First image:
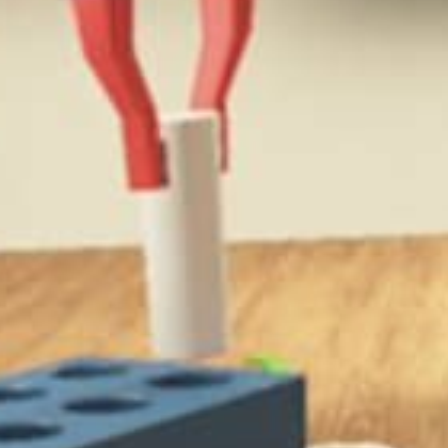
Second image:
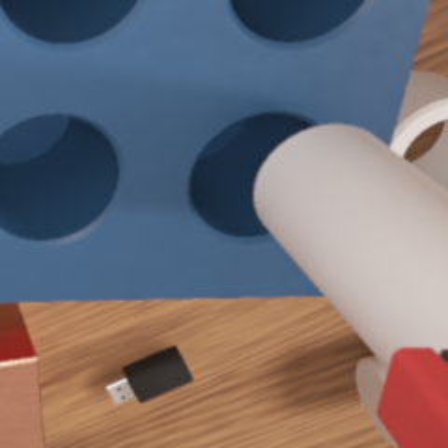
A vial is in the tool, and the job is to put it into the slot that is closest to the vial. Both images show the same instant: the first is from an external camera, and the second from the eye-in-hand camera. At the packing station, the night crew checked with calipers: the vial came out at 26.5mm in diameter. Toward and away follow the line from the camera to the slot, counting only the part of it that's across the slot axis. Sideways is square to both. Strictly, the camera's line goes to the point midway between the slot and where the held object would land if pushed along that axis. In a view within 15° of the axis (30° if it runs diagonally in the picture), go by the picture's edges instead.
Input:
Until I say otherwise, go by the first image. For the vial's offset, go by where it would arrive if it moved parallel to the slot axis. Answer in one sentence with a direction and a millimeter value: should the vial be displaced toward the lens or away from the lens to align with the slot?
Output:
It should be displaced 7.7 mm toward the lens.
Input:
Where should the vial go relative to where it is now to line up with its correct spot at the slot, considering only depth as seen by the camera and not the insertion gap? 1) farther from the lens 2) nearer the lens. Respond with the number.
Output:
2
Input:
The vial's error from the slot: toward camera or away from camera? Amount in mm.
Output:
Away from camera, 7.7 mm.
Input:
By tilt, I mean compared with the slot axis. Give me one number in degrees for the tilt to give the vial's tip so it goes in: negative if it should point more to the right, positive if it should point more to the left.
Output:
+2°
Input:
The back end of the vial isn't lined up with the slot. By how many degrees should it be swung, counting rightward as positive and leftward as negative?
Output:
+2°
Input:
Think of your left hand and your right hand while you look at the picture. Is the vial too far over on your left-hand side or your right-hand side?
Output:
It's too far over on the right-hand side.
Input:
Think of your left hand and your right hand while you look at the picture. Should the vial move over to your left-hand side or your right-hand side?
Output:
It should move over to the left-hand side.
